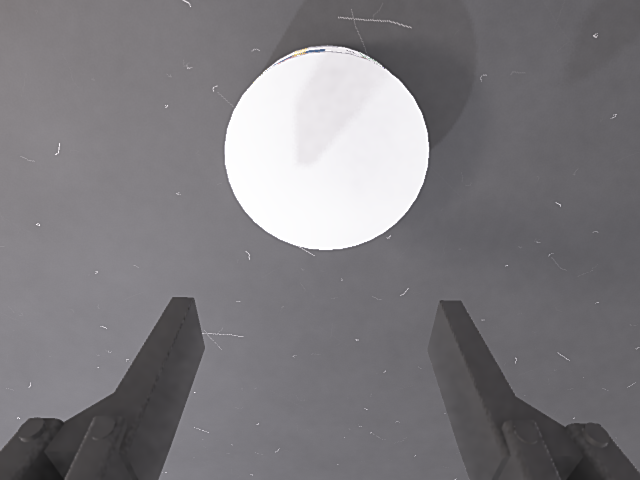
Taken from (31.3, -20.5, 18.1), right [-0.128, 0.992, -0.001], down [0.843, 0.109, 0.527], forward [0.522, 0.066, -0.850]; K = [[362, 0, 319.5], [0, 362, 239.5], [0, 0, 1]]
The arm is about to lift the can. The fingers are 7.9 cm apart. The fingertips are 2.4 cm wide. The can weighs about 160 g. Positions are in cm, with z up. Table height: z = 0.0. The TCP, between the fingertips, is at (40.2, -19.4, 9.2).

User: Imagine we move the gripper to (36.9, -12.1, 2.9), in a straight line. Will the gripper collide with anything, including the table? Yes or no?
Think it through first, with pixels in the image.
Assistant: Path of the gripper's tip: (316, 325) to (488, 188)
Height above the table: 9.2 cm to 2.9 cm
After 9.3 cm, a finger hits the can at (390, 171).
Answer: Yes
